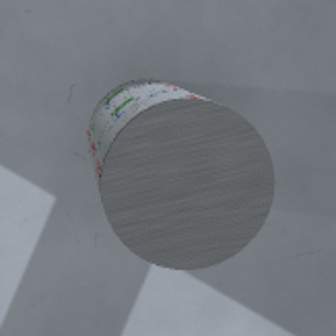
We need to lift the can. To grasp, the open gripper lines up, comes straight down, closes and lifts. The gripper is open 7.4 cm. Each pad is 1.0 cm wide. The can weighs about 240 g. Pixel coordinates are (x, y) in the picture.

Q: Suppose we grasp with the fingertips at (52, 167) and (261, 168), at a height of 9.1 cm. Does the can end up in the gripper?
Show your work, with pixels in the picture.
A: Way in: clear.
The fingers overlap it by 4.3 cm from their tips.
Width at the pads: 5.3 cm
Once gripped, the pads press on it head-on.
Weight: about 240 g
Center of mass: (161, 156), 0.1 cm horizontally from the middle of where it's gripped
The pads can hold that.
Answer: Yes
